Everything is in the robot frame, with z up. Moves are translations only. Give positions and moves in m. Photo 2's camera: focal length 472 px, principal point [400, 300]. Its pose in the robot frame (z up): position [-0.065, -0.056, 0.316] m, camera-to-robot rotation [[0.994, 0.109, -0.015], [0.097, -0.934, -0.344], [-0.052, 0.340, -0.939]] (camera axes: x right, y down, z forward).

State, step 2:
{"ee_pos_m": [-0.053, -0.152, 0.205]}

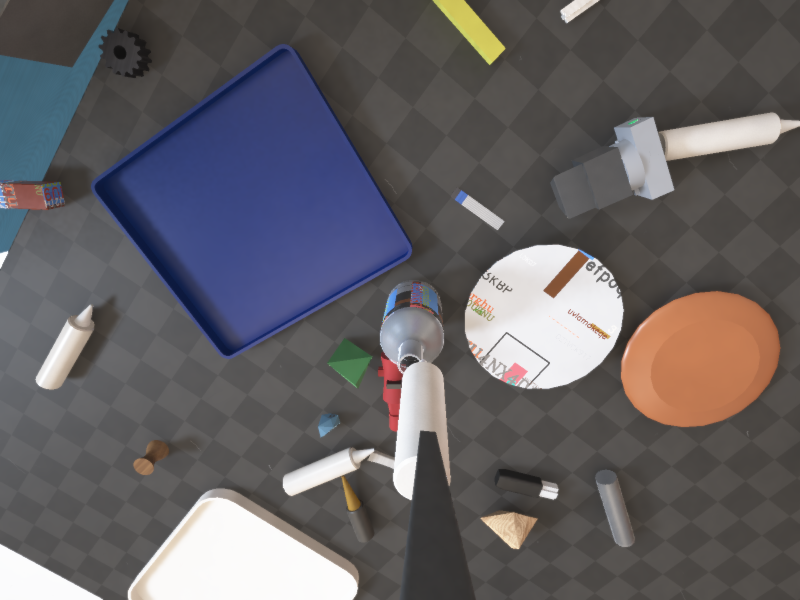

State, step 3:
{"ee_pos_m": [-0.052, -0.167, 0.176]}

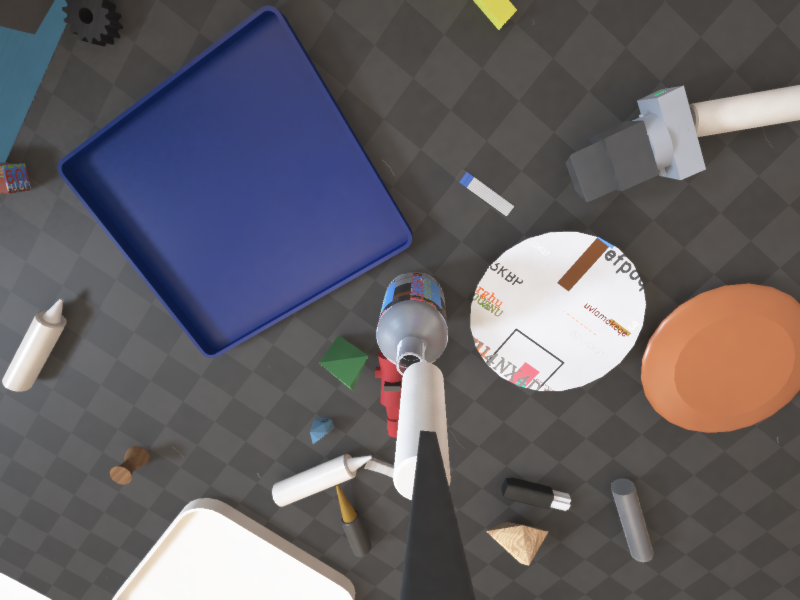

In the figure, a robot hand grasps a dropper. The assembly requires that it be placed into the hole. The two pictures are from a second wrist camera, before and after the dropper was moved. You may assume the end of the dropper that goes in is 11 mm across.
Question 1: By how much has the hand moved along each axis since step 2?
[0.001, -0.015, -0.029]

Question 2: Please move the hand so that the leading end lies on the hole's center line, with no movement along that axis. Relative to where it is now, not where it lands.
[-0.006, -0.004, 0.000]
